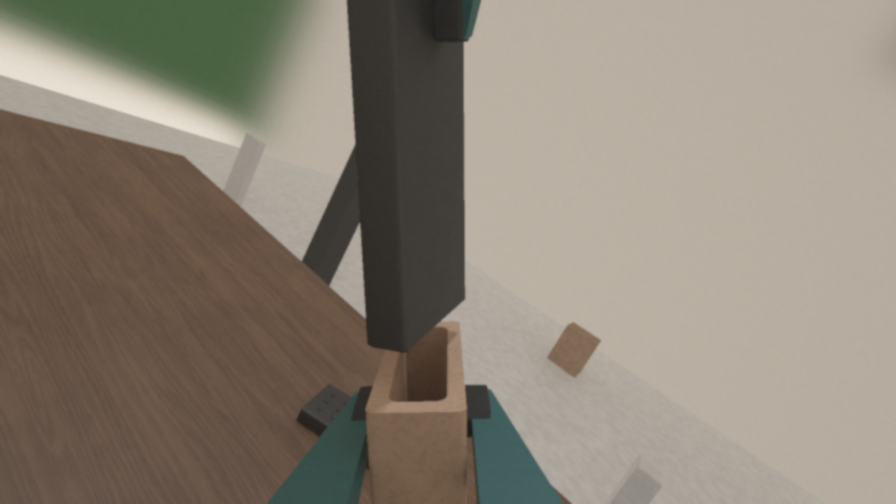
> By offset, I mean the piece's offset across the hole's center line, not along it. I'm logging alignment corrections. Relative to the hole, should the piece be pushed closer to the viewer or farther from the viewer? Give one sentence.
It should be pushed closer to the viewer.
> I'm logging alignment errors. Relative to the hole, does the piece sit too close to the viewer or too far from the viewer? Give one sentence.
It sits too far from the viewer.
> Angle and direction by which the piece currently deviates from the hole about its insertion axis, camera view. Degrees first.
23° clockwise
